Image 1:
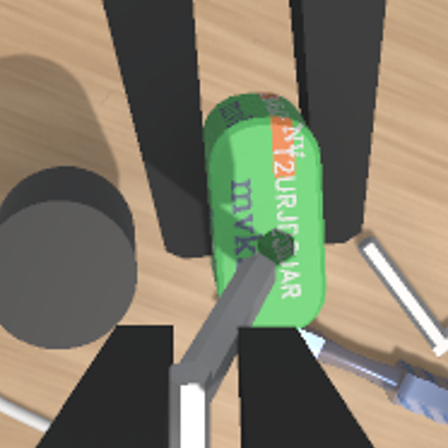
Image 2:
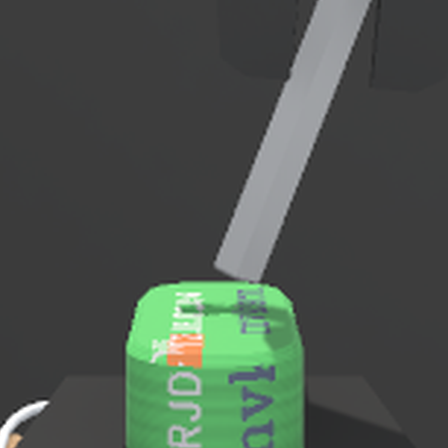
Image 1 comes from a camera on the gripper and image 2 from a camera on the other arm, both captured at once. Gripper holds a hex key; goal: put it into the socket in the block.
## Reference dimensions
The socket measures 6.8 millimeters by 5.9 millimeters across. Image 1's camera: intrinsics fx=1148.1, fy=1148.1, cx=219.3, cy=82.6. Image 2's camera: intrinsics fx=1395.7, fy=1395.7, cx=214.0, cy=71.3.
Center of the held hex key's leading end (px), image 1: [259, 269]
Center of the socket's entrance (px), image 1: [276, 247]
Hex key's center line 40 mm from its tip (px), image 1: [186, 396]
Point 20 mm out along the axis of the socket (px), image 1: [296, 300]
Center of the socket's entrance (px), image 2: [206, 308]
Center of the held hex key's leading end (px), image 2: [236, 274]
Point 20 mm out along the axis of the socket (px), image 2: [206, 132]
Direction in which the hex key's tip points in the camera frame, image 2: [-0.36, 0.93, 0.05]
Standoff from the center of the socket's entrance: 3.5 mm
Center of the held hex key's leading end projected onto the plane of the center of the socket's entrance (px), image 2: [235, 304]
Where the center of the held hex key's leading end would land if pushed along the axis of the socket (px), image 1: [256, 261]
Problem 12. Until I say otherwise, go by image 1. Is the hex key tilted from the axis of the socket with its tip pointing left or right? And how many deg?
Right, 20°
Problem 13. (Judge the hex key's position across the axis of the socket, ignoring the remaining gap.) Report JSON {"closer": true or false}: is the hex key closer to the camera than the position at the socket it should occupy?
{"closer": false}
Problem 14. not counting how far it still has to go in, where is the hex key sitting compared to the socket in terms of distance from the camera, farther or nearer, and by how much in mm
farther, 1.1 mm
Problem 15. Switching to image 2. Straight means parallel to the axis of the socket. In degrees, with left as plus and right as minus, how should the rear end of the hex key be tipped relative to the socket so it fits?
+21°
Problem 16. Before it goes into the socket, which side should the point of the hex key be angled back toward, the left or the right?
It should be angled back toward the right.
